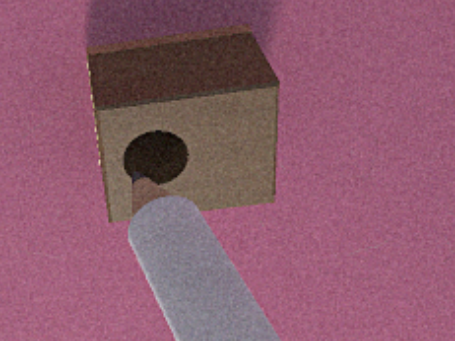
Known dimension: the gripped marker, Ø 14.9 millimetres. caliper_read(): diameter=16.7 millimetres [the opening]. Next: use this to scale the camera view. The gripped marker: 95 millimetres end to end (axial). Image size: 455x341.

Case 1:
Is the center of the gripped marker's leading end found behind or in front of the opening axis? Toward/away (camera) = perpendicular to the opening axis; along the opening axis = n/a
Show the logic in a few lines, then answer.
Leading end at (135, 174), opening at (155, 158)
Gap along the axis ≈ 26.2 mm
Pushed straight in, it lands at (123, 114)
Its miss has a component of 50.5 px toward the viewer
Scale that way ≈ 3.38 px/mm
Offset = 50.5 / 3.38 = 14.9 mm
So: in front
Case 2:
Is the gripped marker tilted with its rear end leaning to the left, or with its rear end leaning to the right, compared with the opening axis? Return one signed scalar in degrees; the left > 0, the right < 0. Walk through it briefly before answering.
Leading end at (135, 174)
30 mm back along its center line: (183, 261)
If it were straight, that would be at (153, 265)
The difference has a component of 29.6 px to the right
At about 5.47 px/mm, that's 29.6 / 5.47 = 5.4 mm
Its rear end leans asin(5.4 / 30) = 10° that way, so its leading end points to the left
So: -10
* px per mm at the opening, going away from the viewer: 3.2
